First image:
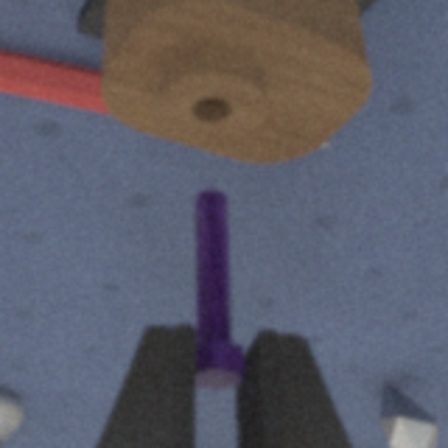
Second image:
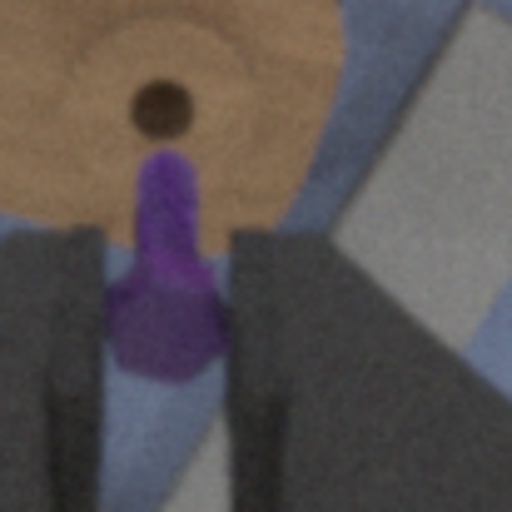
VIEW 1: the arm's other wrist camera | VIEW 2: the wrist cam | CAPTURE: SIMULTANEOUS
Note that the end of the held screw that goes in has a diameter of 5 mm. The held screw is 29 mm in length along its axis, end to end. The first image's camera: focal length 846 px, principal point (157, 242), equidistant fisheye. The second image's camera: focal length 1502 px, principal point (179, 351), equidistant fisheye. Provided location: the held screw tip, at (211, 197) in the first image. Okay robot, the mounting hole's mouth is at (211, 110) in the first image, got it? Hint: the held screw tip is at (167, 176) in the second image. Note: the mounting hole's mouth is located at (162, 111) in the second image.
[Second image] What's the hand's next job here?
It's lined up and straight, so slide it straight in.
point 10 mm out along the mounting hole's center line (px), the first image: (213, 161)
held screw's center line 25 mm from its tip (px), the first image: (214, 354)
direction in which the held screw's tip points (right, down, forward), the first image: [0.01, -0.87, 0.50]
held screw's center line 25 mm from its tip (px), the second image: (166, 309)
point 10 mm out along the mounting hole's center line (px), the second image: (161, 148)
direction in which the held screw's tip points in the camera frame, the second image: [-0.01, -0.47, 0.88]
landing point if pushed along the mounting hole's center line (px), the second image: (167, 112)
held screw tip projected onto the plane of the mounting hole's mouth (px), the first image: (208, 109)
